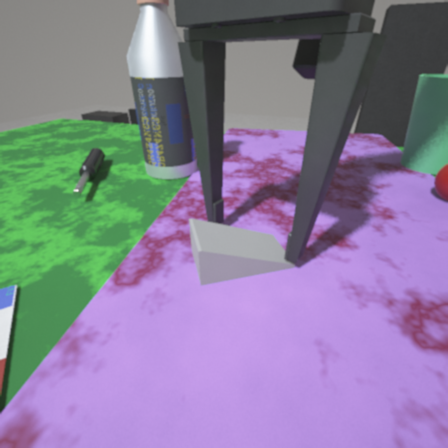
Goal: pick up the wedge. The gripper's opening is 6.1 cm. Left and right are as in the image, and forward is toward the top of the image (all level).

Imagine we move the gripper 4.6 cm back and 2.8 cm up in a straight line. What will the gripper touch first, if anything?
The wedge
